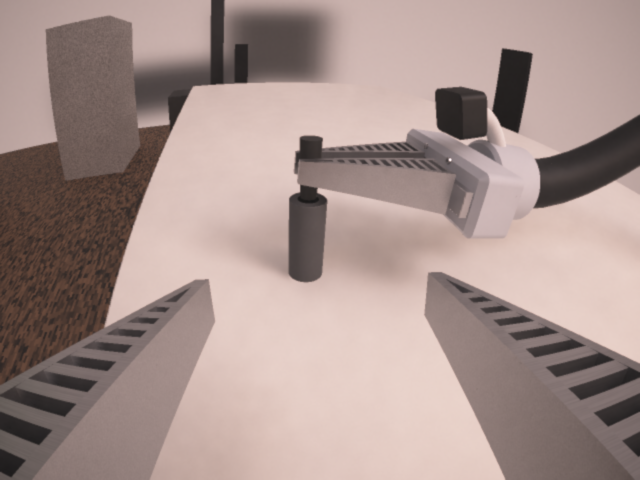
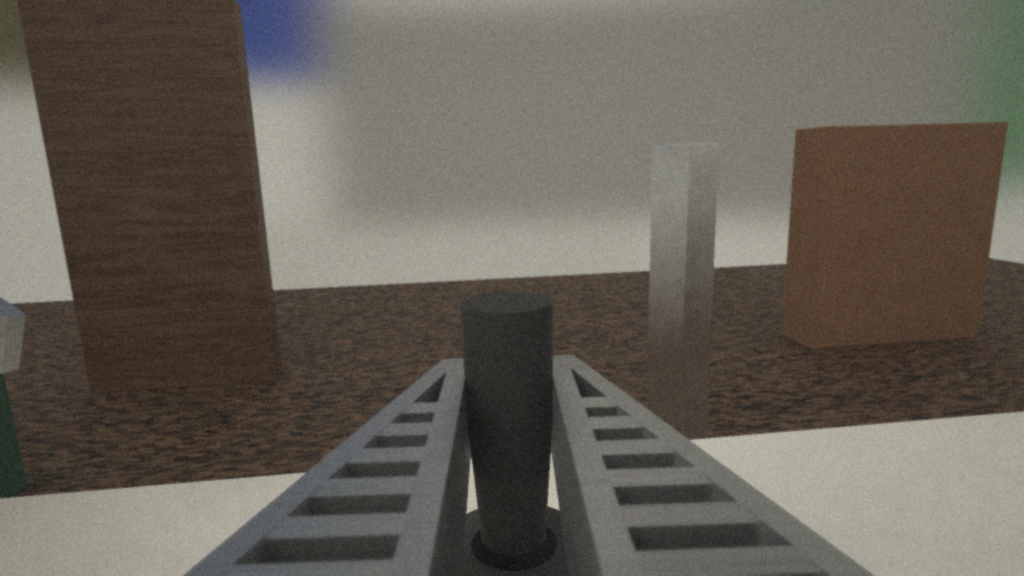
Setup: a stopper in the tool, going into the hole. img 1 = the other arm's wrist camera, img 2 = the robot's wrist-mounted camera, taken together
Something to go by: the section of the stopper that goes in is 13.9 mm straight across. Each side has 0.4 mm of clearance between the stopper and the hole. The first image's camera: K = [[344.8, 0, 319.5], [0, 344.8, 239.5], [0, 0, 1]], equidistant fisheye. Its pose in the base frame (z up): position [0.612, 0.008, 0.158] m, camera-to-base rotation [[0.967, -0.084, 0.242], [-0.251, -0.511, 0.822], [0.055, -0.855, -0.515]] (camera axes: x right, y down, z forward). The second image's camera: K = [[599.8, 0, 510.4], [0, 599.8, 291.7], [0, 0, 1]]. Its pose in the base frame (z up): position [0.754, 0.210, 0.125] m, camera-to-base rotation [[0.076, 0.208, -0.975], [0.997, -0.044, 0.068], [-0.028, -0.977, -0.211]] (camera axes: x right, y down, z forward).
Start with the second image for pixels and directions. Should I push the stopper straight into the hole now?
Yes. It's lined up and straight, so slide it straight in.
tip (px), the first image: (308, 196)
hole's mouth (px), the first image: (308, 198)
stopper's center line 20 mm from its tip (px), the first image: (309, 169)
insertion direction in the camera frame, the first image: [-0.06, 0.86, 0.51]
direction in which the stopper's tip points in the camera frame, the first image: [-0.06, 0.86, 0.51]
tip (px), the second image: (513, 534)
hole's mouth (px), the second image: (514, 542)
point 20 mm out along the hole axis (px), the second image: (510, 434)
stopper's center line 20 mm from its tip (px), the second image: (510, 426)
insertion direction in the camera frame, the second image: [0.03, 0.98, 0.21]
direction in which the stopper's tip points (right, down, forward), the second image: [0.03, 0.98, 0.21]
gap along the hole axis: 1.6 mm
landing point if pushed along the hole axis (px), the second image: (513, 542)
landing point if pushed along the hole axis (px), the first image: (308, 198)
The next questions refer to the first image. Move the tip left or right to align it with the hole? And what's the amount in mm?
0.1 mm left
